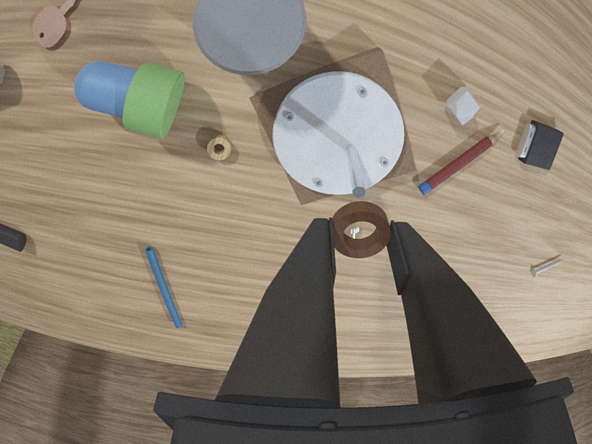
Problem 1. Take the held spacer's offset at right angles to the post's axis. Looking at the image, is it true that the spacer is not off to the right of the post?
Yes
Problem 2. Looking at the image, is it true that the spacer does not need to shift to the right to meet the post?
No
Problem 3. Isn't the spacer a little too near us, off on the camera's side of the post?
Yes
